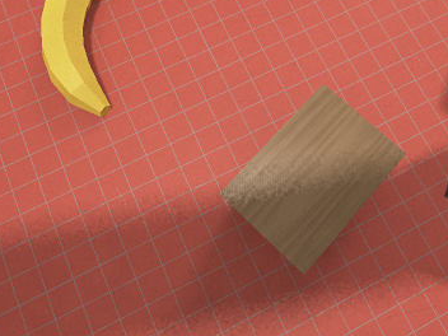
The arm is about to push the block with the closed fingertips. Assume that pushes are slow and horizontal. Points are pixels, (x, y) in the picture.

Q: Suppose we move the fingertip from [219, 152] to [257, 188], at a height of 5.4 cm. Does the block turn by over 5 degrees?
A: Yes.
